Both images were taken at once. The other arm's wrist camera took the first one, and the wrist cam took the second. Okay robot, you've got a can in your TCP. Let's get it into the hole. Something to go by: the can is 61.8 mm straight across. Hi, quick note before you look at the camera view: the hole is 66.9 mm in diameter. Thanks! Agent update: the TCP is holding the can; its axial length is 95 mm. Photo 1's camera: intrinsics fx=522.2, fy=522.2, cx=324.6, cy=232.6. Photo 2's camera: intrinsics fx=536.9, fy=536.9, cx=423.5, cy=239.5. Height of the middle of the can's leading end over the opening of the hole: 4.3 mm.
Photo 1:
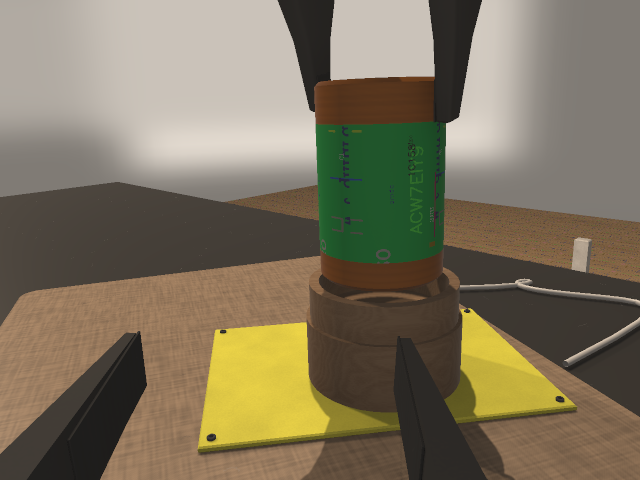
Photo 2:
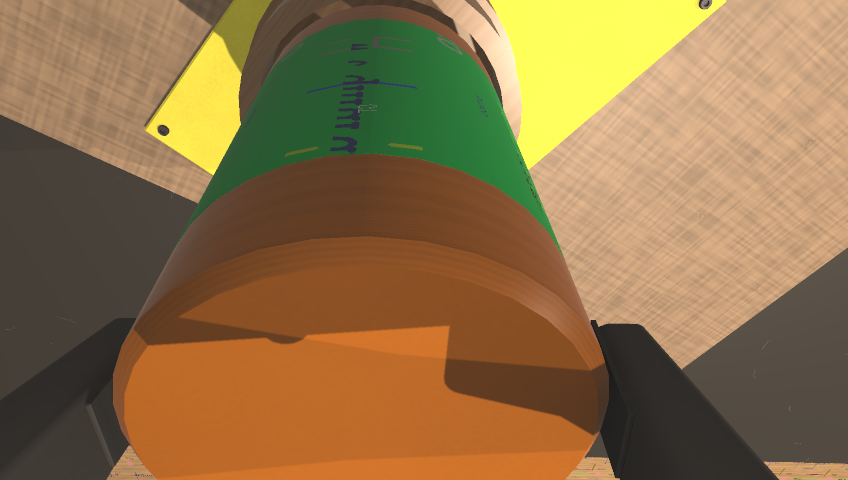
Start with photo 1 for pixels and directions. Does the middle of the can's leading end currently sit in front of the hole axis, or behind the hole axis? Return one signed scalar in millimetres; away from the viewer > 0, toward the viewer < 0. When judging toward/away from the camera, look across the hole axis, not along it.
-1.5

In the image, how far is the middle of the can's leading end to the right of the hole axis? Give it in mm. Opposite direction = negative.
-1.0

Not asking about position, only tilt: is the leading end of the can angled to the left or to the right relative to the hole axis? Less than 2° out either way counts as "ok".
ok
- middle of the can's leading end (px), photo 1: (381, 271)
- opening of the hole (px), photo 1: (383, 278)
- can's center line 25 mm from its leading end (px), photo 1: (380, 224)
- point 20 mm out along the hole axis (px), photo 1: (383, 241)
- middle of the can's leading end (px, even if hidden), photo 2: (381, 125)
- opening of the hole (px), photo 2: (382, 125)
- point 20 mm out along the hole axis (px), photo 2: (380, 159)
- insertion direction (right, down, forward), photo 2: [-0.04, -0.60, 0.80]
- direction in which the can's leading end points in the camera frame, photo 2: [-0.05, -0.59, 0.80]
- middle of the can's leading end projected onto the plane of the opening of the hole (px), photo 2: (382, 119)
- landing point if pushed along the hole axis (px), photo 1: (381, 279)

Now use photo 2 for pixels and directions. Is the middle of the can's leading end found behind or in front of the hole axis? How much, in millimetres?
1.8 mm in front

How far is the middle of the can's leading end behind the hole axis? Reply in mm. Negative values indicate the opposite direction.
-1.8
